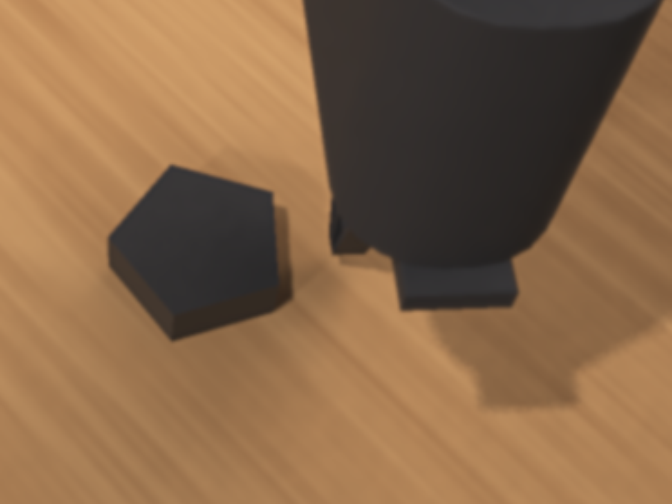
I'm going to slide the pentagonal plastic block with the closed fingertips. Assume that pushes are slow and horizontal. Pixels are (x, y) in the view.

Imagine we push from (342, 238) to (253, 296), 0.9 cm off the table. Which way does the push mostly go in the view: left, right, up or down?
left

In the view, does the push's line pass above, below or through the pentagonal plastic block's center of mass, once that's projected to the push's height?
Below it

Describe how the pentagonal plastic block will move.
It slides, and turns clockwise by about 25° (seen from above).
